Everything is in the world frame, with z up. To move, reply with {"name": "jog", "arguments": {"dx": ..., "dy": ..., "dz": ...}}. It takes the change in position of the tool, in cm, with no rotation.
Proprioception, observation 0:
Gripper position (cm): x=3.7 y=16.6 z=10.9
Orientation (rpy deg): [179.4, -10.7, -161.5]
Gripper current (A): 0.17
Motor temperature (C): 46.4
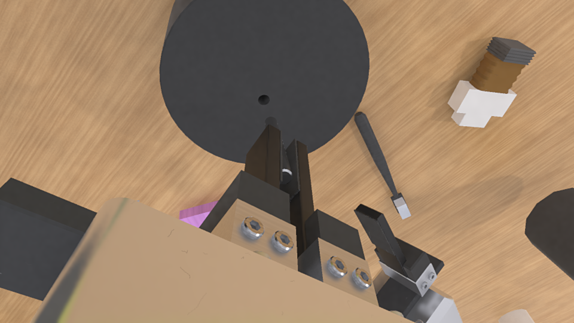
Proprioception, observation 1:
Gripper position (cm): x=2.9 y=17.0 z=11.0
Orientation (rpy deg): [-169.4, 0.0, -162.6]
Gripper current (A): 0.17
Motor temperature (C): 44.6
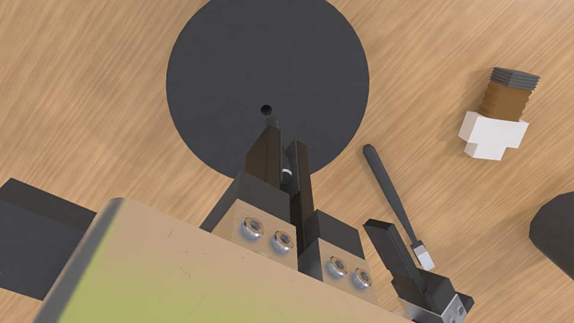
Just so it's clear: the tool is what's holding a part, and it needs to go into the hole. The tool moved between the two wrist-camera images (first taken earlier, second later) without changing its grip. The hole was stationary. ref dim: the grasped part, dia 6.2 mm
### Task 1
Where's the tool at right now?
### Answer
x=2.9 y=17.0 z=11.0
